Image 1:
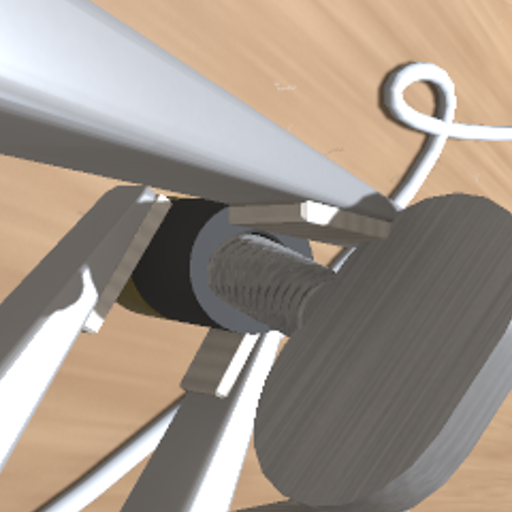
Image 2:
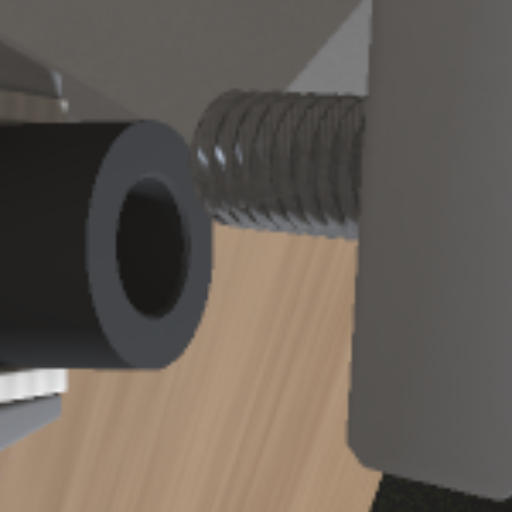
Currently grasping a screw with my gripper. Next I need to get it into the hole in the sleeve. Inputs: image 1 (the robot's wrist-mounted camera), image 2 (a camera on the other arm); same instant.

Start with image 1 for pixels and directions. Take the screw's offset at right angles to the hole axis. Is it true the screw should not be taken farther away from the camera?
No
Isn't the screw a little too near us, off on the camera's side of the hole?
Yes
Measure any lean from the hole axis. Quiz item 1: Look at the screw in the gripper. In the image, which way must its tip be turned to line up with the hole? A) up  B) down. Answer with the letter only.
B
